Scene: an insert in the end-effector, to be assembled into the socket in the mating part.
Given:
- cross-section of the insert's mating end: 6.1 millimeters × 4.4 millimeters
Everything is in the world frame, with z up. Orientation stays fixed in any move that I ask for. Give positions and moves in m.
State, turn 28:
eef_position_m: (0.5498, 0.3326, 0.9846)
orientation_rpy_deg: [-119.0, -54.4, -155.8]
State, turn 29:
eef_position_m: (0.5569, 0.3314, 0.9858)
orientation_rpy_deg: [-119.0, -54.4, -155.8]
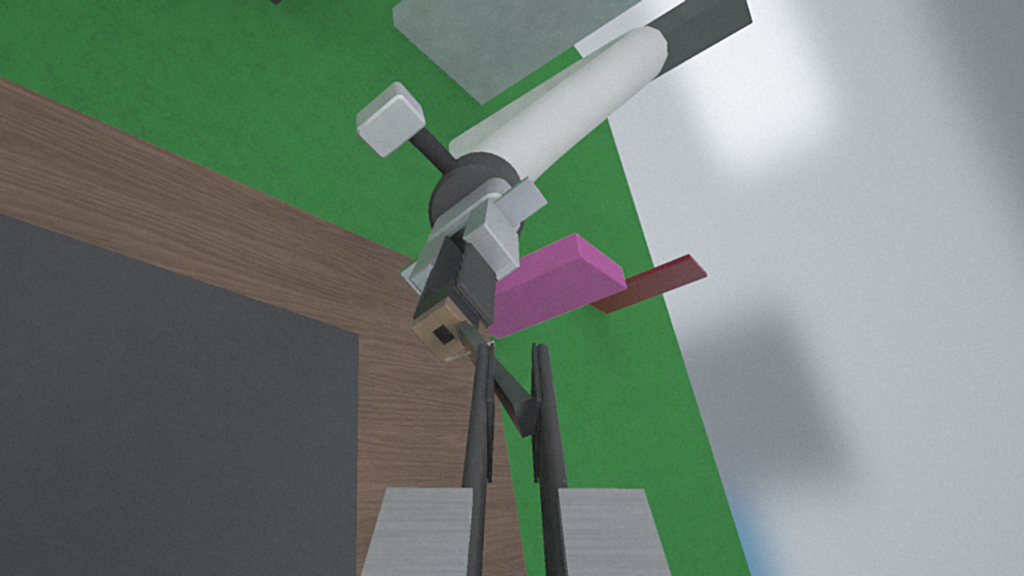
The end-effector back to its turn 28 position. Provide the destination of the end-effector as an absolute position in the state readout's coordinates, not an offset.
(0.5498, 0.3326, 0.9846)
